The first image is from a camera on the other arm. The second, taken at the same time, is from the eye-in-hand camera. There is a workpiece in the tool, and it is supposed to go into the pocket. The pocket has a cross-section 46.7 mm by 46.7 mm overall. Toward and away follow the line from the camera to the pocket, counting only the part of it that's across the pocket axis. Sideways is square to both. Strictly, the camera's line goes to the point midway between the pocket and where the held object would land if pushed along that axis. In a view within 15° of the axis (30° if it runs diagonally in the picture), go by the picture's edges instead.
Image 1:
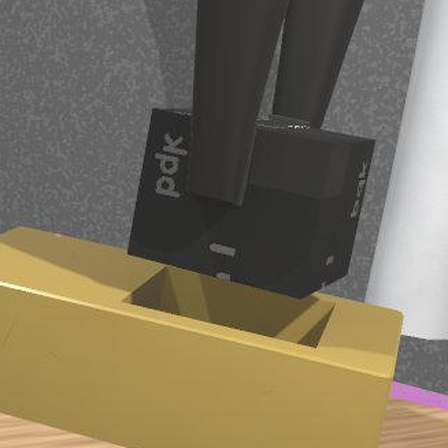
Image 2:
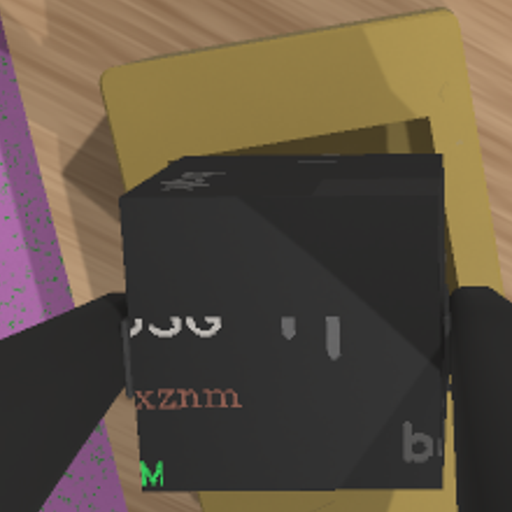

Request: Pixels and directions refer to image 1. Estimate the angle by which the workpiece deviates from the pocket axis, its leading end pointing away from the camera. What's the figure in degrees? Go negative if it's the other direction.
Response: -1.9

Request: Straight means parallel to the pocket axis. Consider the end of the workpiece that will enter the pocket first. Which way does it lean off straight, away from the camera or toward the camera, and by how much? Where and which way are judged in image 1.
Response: Toward the camera, 1.9°

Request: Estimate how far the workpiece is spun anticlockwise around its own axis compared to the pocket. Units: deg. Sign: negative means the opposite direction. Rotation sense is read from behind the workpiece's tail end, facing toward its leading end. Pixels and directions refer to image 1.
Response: -8.9
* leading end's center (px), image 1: [241, 265]
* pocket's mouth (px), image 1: [234, 302]
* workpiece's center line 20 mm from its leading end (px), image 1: [256, 187]
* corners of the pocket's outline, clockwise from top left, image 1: [120, 301], [166, 265], [336, 303], [316, 348]
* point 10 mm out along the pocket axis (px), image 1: [241, 264]
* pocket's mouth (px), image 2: [323, 265]
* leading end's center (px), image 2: [318, 280]
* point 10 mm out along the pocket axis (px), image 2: [318, 280]
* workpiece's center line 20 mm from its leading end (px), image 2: [301, 314]
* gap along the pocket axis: 9.8 mm
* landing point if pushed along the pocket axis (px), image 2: [324, 265]
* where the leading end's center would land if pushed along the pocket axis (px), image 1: [233, 302]
